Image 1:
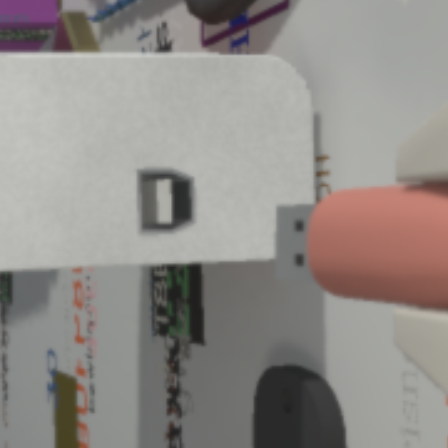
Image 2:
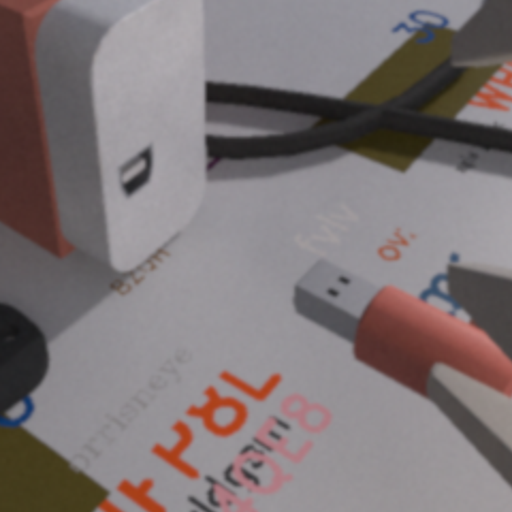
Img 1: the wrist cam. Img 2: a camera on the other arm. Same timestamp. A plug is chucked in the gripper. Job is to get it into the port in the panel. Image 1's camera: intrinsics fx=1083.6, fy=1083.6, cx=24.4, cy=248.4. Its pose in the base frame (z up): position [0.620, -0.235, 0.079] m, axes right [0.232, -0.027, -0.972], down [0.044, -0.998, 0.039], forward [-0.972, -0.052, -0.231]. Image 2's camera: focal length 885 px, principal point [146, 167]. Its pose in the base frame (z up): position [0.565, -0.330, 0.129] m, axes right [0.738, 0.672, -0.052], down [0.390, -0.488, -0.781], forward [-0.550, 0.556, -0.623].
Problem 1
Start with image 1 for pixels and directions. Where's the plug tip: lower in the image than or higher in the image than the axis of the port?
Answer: Lower

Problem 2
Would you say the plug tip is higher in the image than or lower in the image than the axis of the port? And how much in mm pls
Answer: 6 mm lower

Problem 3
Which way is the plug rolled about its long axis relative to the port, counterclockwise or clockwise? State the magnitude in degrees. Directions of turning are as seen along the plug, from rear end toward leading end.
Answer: 3° clockwise
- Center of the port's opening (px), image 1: [166, 201]
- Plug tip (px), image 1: [304, 242]
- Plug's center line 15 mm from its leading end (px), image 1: [379, 244]
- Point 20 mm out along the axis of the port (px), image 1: [221, 197]
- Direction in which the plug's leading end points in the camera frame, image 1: [-0.23, -0.02, 0.97]
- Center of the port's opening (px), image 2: [137, 172]
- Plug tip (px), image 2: [306, 287]
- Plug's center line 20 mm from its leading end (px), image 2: [417, 345]
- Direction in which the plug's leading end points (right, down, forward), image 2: [-0.76, -0.38, 0.53]
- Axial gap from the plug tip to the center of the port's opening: 42 mm
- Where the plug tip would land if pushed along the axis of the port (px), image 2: [117, 187]
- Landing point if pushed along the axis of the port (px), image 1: [167, 239]
